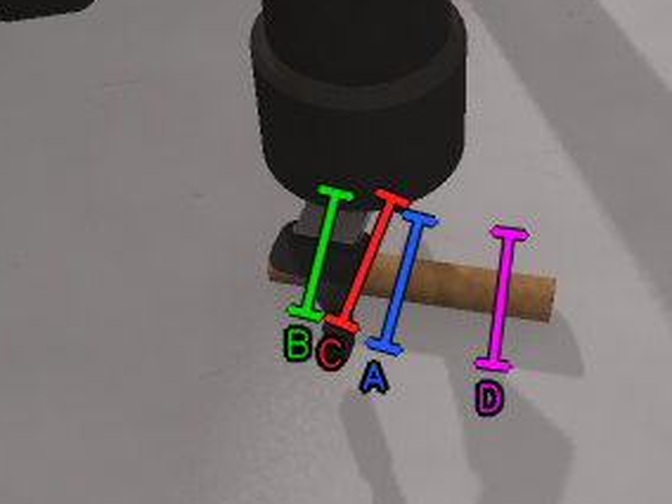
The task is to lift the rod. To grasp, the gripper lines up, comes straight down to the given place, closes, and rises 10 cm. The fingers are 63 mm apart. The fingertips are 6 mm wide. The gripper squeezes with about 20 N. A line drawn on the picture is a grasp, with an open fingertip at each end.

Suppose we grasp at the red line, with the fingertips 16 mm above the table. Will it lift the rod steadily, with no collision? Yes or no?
No
